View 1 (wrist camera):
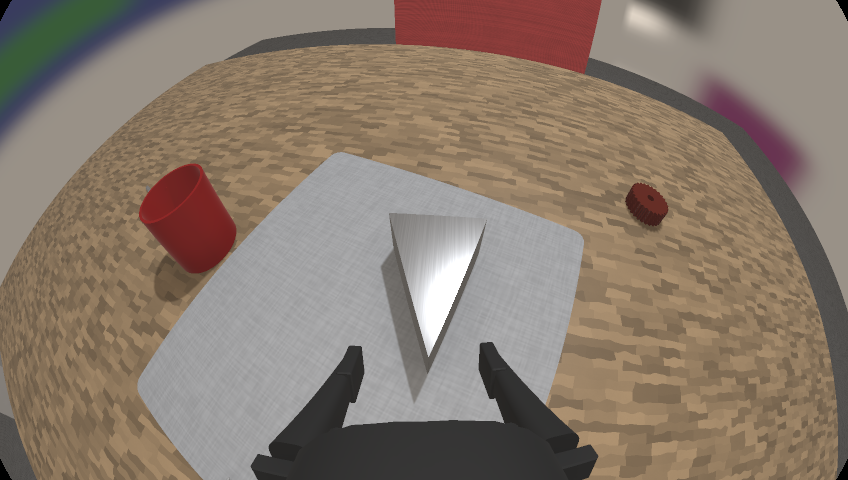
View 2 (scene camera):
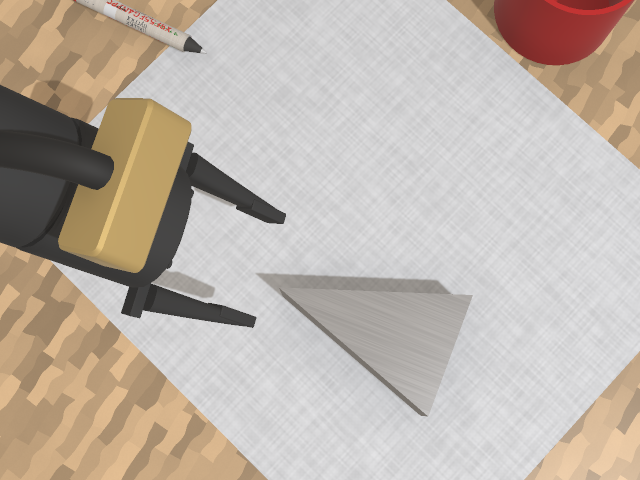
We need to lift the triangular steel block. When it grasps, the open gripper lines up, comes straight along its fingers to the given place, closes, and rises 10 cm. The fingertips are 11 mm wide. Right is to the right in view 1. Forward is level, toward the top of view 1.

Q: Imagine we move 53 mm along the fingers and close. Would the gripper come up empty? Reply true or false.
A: true
